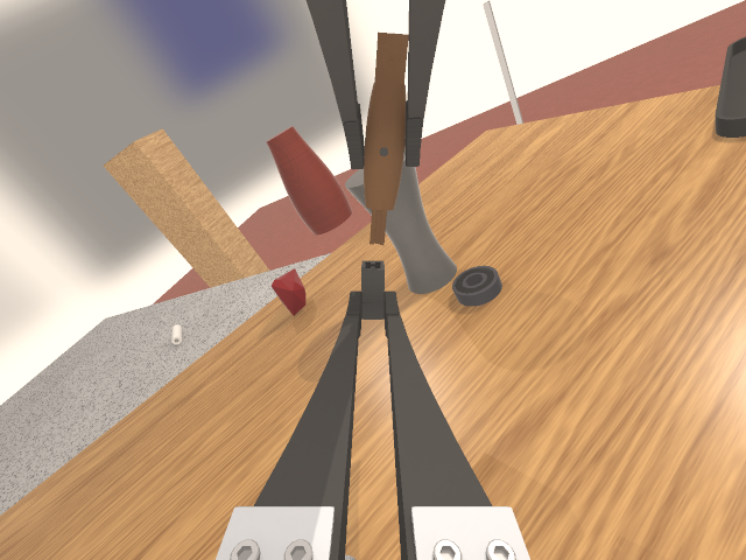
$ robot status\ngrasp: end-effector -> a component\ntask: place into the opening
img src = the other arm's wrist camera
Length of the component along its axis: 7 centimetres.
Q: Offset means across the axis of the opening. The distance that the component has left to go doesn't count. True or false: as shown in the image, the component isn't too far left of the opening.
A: True

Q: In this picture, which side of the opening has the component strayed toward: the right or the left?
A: It has strayed toward the right.

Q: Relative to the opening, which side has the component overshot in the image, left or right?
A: Right

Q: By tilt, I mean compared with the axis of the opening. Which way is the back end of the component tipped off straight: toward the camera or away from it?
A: The back end is tipped away from the camera.

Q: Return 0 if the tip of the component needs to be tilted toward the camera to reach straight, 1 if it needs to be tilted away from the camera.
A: 1

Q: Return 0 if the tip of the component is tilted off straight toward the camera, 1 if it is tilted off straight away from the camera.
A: 0

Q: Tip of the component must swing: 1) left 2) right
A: 2
